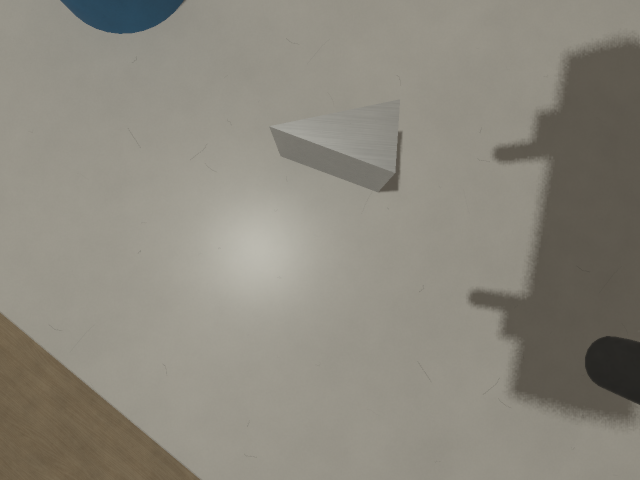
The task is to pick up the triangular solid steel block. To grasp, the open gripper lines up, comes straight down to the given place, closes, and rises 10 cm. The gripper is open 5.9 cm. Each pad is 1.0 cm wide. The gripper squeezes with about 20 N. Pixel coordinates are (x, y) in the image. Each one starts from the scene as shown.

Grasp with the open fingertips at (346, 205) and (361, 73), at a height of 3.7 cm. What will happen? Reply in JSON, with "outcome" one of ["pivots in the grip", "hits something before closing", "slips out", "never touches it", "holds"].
{"outcome": "holds"}

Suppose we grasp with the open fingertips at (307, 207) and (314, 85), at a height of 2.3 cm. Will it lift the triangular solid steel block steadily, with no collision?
Yes.

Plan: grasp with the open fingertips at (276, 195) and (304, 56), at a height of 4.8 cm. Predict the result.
The fingers miss it, and close on air.
